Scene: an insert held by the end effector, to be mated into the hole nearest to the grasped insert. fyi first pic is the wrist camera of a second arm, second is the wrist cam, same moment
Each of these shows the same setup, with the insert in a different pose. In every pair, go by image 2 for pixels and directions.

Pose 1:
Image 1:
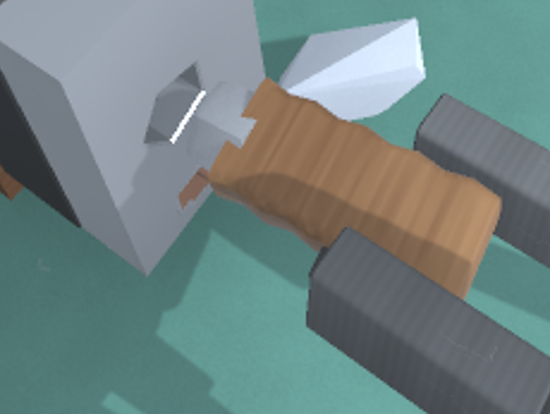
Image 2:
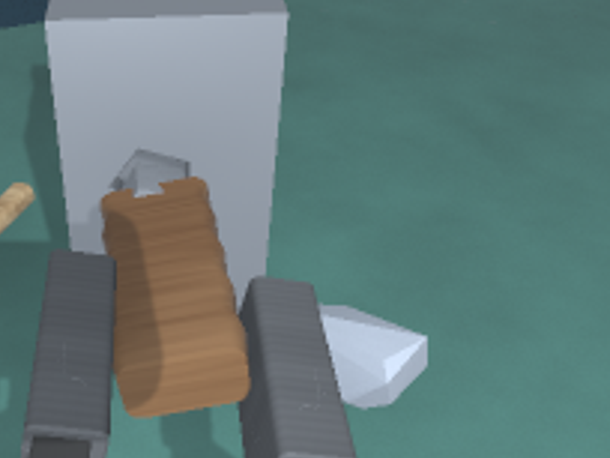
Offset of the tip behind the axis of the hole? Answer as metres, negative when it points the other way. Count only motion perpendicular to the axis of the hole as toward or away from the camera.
-0.0051

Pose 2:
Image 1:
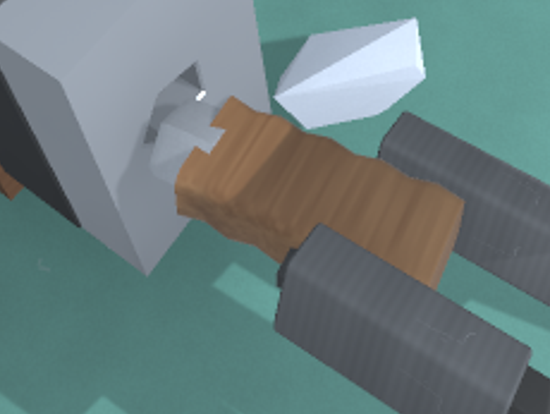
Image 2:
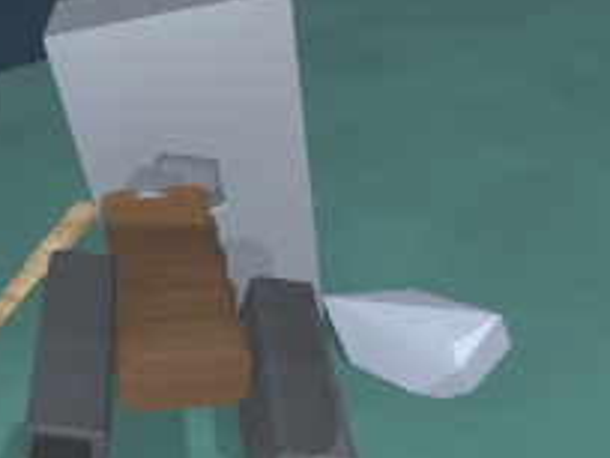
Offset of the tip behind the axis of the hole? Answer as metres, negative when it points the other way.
-0.0010
